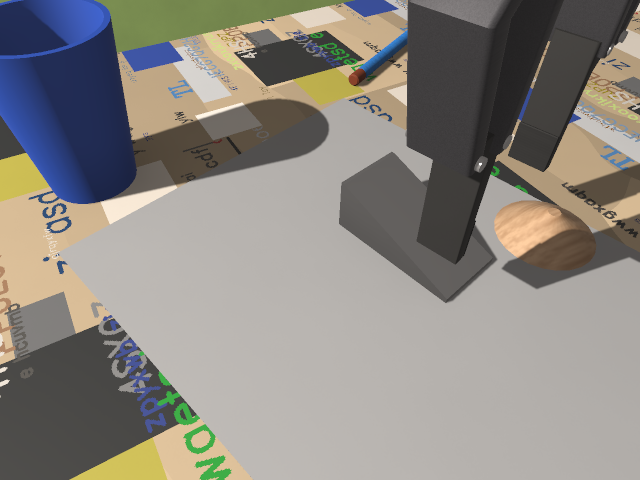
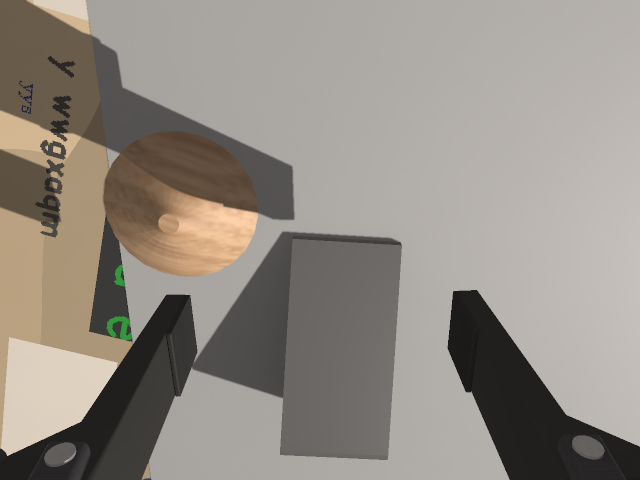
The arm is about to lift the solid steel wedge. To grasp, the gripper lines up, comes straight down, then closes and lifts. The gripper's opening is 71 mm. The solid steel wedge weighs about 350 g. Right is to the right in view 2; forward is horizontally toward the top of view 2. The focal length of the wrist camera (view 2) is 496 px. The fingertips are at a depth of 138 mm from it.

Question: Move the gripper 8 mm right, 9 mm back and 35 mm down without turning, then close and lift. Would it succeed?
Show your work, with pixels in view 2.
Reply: Open fingertips: [242, 291] and [445, 288]
Their height above the table: 7 mm
Way in: clear.
The fingers overlap it by 6 mm from their tips.
Width at the pads: 38 mm
Once gripped, the pads press on it about 10° from head-on.
Weight: about 350 g
Center of mass: [337, 363], 27 mm horizontally from the middle of where it's gripped
The pads can hold that.
Answer: Yes
